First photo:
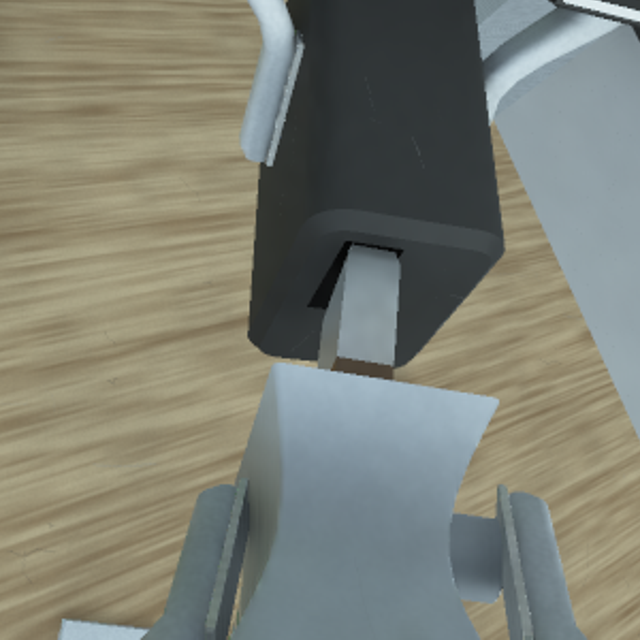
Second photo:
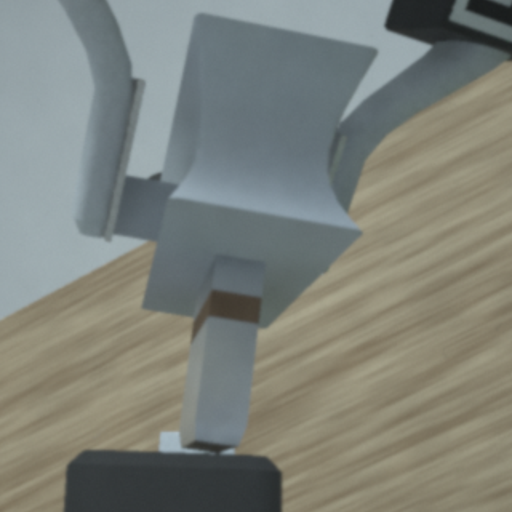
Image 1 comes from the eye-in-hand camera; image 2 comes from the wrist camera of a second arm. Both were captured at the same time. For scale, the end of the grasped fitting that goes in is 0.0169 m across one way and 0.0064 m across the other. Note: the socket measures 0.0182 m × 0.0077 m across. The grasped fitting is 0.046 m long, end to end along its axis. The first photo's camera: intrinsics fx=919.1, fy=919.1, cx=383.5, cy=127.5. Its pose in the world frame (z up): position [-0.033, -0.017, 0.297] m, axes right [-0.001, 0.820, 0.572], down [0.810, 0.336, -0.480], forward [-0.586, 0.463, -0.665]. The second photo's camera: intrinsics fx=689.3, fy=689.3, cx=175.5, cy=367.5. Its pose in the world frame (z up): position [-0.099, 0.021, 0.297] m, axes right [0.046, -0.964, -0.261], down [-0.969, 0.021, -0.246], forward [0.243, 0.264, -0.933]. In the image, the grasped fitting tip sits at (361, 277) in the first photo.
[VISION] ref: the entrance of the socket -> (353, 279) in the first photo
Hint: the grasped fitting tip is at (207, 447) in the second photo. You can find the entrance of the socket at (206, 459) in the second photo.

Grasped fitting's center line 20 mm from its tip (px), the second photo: (225, 303)
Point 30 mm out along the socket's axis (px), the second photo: (211, 251)
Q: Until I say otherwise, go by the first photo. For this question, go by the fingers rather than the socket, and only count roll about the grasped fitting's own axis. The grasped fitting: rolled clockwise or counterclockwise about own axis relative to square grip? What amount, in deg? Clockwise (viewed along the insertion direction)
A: 12° clockwise
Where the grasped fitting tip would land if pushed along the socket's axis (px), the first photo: (361, 267)
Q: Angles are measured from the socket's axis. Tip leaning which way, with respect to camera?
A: Away from the camera.
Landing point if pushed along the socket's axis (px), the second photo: (207, 458)
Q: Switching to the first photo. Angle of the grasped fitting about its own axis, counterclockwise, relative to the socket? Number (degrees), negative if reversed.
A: 6
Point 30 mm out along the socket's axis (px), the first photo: (354, 520)
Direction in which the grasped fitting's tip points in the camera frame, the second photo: [-0.13, 0.97, -0.20]
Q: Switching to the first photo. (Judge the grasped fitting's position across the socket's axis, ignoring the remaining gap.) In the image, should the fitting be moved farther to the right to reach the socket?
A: No
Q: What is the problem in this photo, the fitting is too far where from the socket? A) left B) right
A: B
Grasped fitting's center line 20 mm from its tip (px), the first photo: (346, 430)
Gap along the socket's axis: 1 mm
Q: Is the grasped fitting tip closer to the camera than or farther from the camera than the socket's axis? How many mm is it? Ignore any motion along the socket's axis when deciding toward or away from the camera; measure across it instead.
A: 3 mm closer
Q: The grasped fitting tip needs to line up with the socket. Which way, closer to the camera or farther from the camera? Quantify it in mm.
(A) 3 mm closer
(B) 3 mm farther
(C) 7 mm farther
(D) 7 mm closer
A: B
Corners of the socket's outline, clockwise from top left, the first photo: (345, 240), (404, 249), (360, 313), (306, 306)
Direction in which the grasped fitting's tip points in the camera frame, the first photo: [0.07, -0.76, 0.64]
